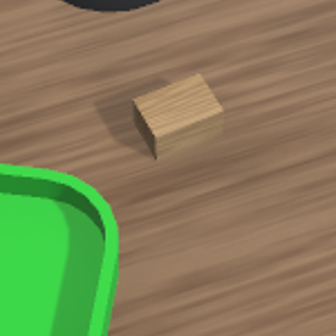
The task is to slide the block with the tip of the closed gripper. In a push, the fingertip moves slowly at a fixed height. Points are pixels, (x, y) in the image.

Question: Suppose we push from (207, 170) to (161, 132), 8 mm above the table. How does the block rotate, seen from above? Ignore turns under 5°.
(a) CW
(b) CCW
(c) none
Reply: a
